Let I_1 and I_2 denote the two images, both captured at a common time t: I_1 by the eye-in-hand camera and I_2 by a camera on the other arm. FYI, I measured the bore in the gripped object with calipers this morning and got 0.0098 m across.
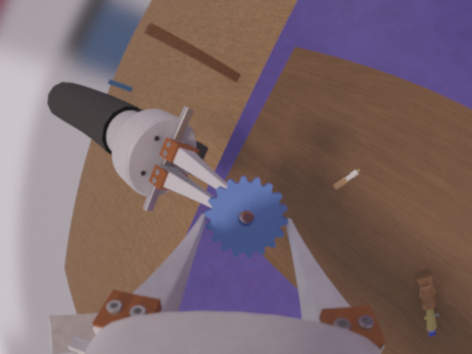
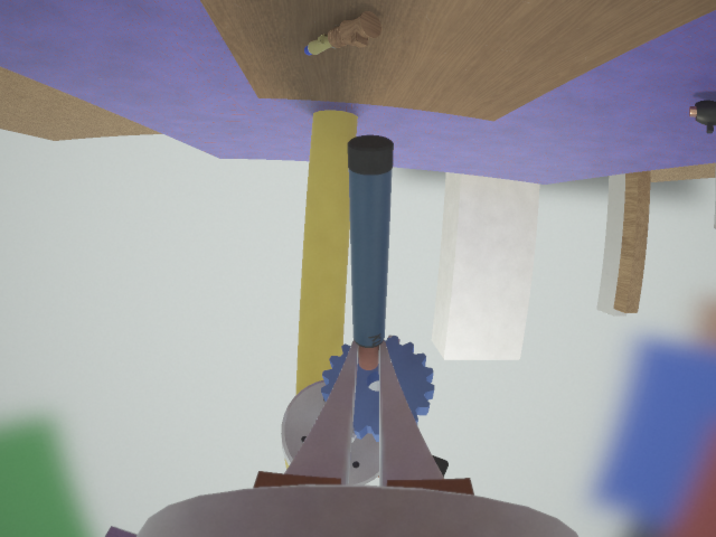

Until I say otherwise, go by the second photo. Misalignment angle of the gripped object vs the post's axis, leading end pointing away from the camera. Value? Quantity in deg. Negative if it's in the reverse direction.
-10
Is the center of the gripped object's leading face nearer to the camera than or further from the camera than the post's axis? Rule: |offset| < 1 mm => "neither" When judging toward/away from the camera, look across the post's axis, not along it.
neither
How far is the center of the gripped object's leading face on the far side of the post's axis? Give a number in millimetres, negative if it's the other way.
-0.2
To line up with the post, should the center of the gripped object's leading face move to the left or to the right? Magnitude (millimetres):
4.0 mm left
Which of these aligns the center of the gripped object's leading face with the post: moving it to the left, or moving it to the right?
left
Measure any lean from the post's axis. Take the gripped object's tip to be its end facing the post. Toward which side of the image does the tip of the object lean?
Left
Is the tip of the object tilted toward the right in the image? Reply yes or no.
no
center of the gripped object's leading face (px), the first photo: [246, 215]
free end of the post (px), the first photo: [247, 217]
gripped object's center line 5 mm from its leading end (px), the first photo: [246, 216]
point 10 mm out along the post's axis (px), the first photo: [244, 220]
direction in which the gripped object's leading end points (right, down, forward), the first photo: [0.04, -0.01, 1.00]
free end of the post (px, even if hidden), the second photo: [368, 364]
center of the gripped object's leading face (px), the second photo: [377, 381]
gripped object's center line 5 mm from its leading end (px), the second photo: [378, 385]
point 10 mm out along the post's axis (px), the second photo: [368, 378]
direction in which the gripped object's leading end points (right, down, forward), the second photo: [-0.08, -0.70, -0.71]
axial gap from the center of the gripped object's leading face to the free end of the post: 11.3 mm
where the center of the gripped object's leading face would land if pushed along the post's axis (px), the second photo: [378, 365]
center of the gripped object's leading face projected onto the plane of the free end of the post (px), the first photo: [249, 212]
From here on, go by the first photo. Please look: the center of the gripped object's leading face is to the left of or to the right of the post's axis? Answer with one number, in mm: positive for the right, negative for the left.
+1.6
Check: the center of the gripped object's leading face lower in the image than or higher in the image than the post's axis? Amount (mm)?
3.7 mm higher
